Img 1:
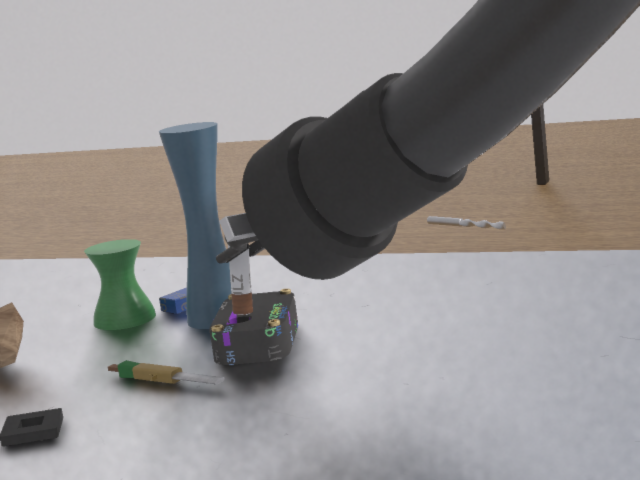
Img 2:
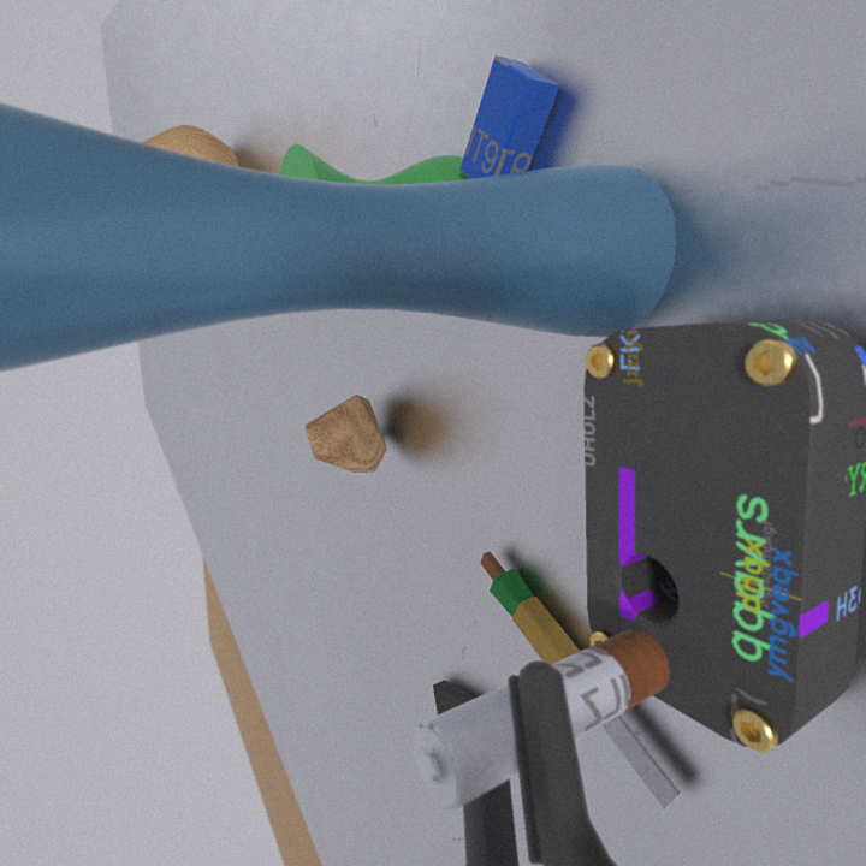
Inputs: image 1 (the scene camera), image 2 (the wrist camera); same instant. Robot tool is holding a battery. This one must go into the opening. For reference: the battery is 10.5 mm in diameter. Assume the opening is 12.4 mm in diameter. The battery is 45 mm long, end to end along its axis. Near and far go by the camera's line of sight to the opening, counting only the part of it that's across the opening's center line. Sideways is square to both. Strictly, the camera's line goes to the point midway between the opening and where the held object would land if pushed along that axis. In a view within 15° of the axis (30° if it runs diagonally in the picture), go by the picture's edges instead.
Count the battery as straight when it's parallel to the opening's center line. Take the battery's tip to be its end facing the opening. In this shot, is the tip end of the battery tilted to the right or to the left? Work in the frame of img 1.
It's tilted to the left.
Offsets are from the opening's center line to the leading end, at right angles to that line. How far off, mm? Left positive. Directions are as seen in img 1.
-2.5 mm
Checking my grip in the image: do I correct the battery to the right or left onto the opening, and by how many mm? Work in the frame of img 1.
Left, 2.5 mm
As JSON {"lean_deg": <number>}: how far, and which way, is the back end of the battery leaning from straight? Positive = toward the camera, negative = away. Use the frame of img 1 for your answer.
{"lean_deg": -3.4}
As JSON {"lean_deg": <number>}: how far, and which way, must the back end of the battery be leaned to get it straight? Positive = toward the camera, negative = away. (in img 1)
{"lean_deg": 3.4}
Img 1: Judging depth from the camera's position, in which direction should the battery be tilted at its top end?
Toward the camera's position
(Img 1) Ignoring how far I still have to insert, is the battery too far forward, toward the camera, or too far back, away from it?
It's too far forward.
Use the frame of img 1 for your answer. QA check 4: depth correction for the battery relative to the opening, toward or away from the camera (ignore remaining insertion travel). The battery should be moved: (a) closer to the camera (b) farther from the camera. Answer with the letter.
b
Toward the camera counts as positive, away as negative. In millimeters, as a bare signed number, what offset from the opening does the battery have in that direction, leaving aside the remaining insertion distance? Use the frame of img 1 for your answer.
10.0
